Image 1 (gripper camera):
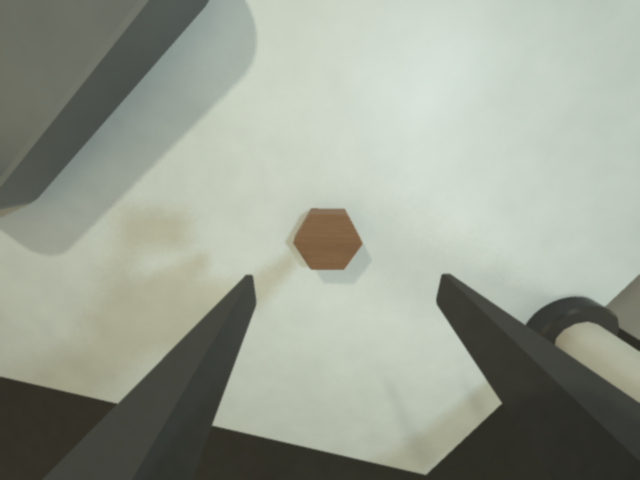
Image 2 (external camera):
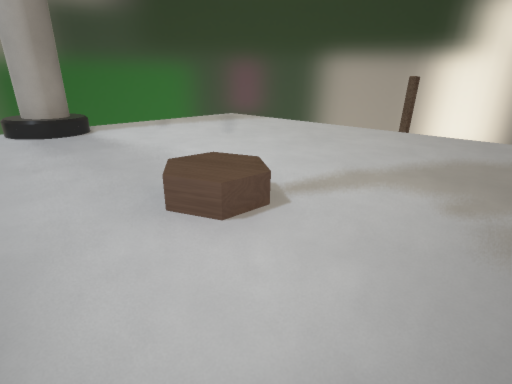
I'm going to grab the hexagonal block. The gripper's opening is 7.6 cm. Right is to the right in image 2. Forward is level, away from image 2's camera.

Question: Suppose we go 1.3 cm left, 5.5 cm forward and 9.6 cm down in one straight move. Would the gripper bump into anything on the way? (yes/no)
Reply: no
